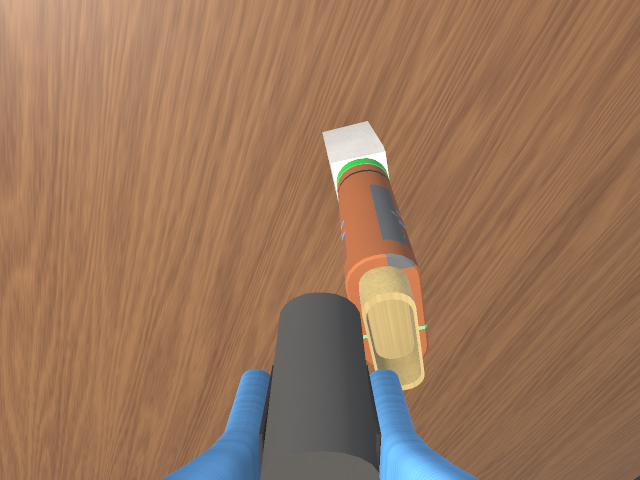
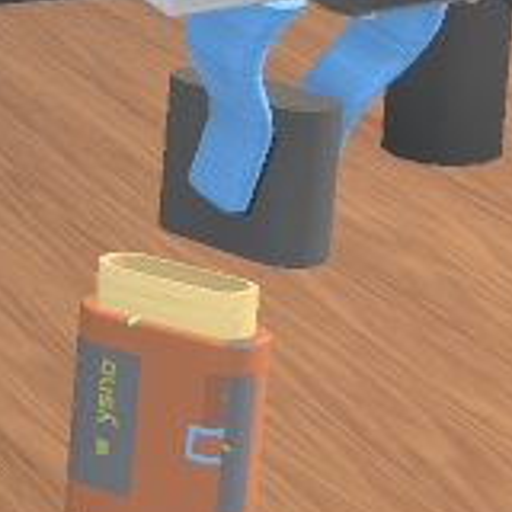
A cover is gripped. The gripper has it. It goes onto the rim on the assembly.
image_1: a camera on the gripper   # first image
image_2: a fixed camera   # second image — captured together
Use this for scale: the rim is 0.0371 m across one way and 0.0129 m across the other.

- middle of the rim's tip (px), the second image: [178, 273]
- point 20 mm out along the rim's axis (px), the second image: [185, 183]
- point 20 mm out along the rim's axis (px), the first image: [410, 419]
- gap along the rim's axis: 4.2 mm
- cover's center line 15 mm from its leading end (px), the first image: [320, 413]
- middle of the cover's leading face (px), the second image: [242, 241]
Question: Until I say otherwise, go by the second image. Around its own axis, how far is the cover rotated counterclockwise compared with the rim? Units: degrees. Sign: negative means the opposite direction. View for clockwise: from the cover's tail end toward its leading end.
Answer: -13
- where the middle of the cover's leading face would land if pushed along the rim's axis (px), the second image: [240, 260]
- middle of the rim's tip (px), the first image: [395, 346]
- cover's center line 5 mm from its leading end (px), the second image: [244, 219]
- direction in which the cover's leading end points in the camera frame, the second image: [-0.06, 0.97, 0.24]
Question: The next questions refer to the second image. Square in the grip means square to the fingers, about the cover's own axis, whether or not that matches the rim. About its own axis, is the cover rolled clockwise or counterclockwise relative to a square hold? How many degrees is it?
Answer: 0°
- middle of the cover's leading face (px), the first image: [320, 357]
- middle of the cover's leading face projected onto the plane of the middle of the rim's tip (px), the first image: [320, 344]
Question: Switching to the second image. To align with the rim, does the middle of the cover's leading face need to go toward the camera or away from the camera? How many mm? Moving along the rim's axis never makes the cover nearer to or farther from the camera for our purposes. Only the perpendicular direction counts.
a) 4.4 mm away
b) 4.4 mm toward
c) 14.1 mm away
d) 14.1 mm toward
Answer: d
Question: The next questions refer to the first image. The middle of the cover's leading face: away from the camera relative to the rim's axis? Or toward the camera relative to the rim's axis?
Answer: toward
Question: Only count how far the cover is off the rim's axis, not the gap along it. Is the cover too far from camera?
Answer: No
